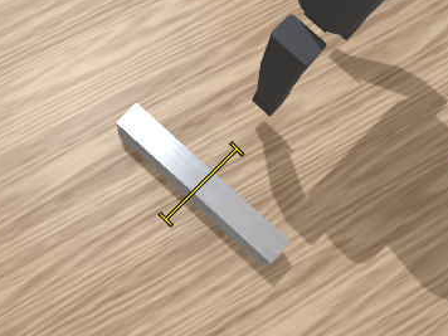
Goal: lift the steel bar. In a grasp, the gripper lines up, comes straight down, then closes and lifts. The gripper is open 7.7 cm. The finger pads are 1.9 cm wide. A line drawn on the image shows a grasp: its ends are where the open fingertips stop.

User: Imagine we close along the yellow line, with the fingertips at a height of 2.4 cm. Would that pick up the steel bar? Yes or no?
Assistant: Yes
